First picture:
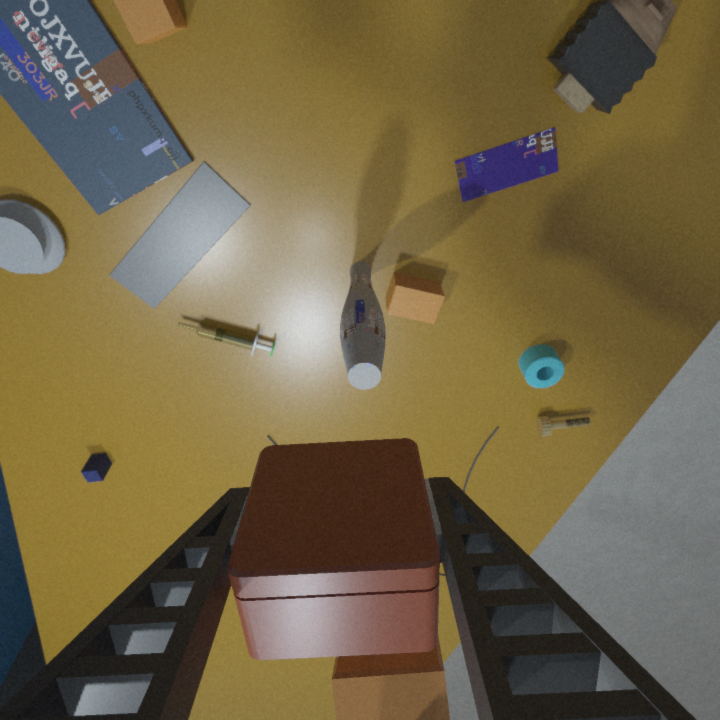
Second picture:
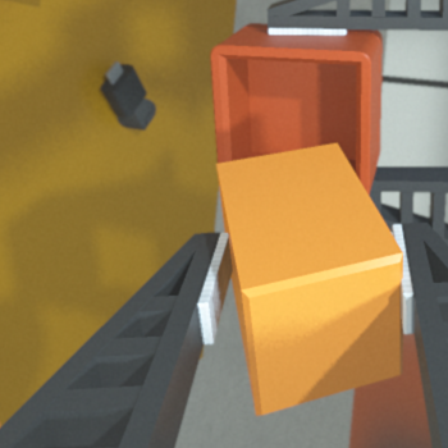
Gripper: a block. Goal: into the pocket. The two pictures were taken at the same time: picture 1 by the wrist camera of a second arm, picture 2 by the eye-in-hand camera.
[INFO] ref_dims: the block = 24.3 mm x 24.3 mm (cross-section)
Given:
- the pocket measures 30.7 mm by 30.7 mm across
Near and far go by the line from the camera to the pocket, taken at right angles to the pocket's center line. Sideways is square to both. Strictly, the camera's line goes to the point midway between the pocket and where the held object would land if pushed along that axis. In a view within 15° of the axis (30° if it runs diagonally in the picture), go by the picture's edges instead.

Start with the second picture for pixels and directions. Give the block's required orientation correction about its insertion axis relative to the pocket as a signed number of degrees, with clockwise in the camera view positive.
2°
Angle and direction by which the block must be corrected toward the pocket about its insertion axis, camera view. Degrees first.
2° clockwise
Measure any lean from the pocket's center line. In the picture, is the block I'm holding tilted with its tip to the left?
Yes
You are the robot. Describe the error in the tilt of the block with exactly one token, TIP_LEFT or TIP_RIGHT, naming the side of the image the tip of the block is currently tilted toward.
TIP_LEFT
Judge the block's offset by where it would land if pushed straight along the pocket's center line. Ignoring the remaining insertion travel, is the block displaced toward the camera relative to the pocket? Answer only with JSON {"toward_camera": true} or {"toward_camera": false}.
{"toward_camera": false}
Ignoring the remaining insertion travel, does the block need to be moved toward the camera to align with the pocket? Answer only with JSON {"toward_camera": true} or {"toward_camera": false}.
{"toward_camera": true}
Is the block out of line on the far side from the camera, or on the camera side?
On the far side from the camera, 6.6 mm.
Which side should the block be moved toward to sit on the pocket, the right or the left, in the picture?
left
